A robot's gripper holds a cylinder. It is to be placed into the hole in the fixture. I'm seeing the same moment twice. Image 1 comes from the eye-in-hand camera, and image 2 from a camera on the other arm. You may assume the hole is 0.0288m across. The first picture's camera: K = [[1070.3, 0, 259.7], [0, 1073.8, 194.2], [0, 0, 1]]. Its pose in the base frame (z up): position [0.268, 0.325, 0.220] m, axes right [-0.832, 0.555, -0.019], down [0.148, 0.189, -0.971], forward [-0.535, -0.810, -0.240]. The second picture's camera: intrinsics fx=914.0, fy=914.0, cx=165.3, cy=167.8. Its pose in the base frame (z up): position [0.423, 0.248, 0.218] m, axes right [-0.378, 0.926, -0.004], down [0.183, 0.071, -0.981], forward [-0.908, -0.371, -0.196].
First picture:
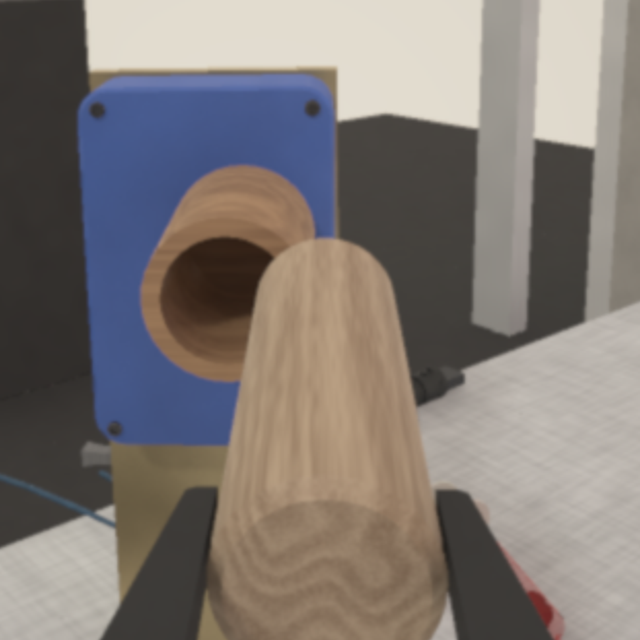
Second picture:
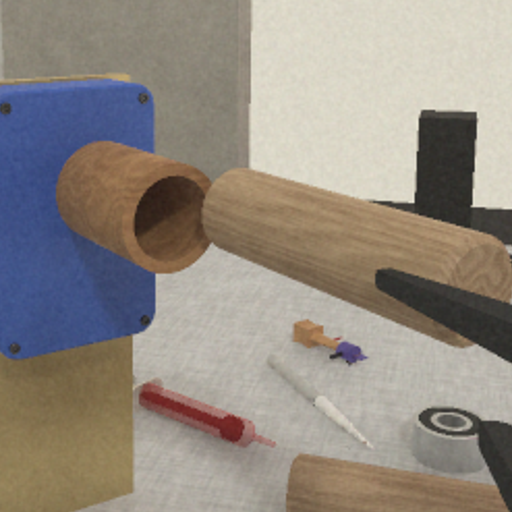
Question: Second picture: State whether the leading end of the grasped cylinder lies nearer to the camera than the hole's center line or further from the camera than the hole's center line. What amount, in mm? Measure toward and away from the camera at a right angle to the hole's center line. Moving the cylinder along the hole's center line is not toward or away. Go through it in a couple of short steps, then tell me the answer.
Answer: The second picture: tip at (234, 208), hole at (172, 218)
The first picture: tip at (325, 301), hole at (226, 301)
Let g be the gap along the axis, d the offset away from the second picture's camera, and s the offset downward in the second picture
s ≈ -10.5 mm
In the second picture it looks 17.8 mm out along the axis: 0.56 g + 0.83 d + 0.03 s = 17.8
In the first picture it looks 19.8 mm across the axis (right is positive): 0.99 d - 0.16 s = 19.8
Solving: g = 5.2 mm, d = 18.3 mm
Answer: further, 18.3 mm
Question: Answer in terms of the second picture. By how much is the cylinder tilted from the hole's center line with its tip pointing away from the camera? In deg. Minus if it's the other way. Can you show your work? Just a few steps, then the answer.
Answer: If it were straight, the cylinder would be seen about 37° from end-on
It's seen about 37° from end-on
Its rear end leans 37 - 37 = 0°
Answer: 0
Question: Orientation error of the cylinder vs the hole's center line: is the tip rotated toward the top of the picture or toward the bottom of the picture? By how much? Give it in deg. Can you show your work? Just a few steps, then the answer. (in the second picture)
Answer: Tip at (234, 208)
50 mm back along its center line: (334, 243)
If it were straight, that would be at (334, 244)
The difference has a component of 0.9 px toward the top of the picture
At about 3.49 px/mm, that's 0.9 / 3.49 = 0.3 mm
Its rear end leans asin(0.3 / 50) = 0° that way
Answer: 0°
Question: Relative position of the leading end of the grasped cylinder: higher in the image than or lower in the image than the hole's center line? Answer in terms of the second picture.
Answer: higher
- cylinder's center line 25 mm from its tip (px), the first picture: (325, 346)
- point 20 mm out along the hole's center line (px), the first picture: (217, 335)
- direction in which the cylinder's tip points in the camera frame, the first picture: [0.06, -0.24, 0.97]
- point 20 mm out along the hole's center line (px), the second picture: (205, 232)
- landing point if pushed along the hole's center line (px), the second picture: (225, 205)
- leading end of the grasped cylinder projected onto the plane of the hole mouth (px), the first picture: (325, 293)
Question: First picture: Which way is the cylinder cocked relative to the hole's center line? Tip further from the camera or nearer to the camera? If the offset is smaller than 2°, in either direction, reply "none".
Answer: none
